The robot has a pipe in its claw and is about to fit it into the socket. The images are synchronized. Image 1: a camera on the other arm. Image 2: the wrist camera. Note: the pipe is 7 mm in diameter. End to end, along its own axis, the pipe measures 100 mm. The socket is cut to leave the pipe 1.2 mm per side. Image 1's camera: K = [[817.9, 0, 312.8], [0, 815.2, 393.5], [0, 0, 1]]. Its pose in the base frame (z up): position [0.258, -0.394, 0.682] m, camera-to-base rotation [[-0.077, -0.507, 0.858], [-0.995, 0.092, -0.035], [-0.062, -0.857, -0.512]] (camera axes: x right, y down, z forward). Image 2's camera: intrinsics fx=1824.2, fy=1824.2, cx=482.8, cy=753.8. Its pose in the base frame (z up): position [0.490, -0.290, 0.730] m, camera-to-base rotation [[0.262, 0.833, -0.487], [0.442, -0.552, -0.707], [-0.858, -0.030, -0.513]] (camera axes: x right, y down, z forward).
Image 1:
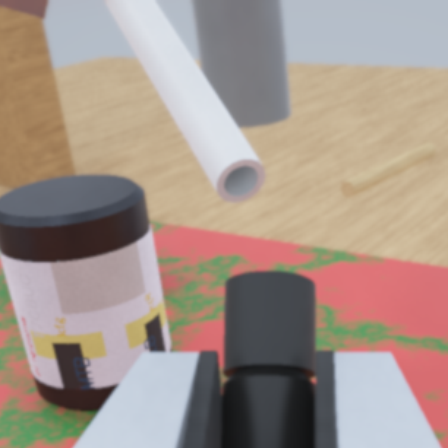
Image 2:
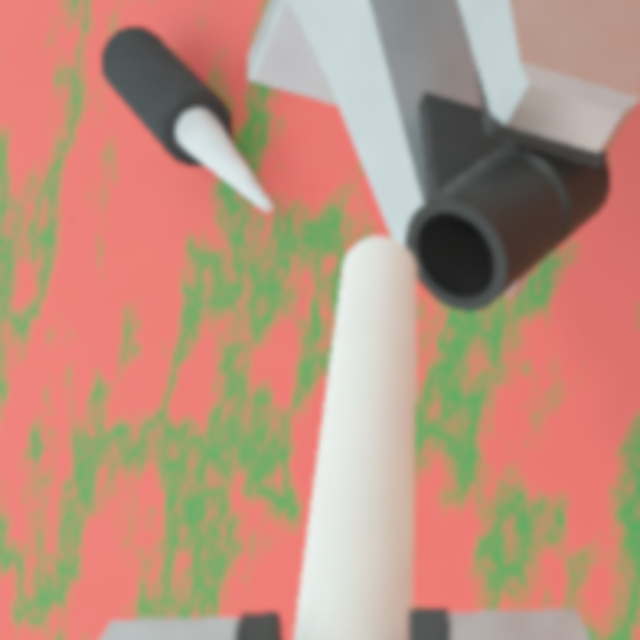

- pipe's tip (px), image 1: (241, 181)
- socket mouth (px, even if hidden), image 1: (270, 285)
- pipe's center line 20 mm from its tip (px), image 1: (188, 96)
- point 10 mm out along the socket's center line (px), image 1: (271, 214)
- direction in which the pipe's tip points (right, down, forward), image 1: [0.42, 0.75, -0.52]
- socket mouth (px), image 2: (455, 256)
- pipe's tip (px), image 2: (380, 273)
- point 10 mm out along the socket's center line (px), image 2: (402, 298)
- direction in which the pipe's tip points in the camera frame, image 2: [-0.03, -0.51, 0.86]
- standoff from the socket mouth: 13.8 mm
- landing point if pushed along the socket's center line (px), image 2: (455, 215)
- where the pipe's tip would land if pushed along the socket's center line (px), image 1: (239, 280)
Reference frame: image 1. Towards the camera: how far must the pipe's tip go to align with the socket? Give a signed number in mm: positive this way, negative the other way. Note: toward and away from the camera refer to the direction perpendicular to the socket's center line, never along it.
-1.7
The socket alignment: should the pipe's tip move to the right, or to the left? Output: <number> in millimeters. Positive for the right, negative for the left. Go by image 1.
4.0
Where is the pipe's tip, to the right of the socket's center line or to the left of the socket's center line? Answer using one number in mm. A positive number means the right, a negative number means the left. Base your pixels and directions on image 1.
-4.0
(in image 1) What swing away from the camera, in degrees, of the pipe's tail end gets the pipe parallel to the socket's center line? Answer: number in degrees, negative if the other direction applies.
-25
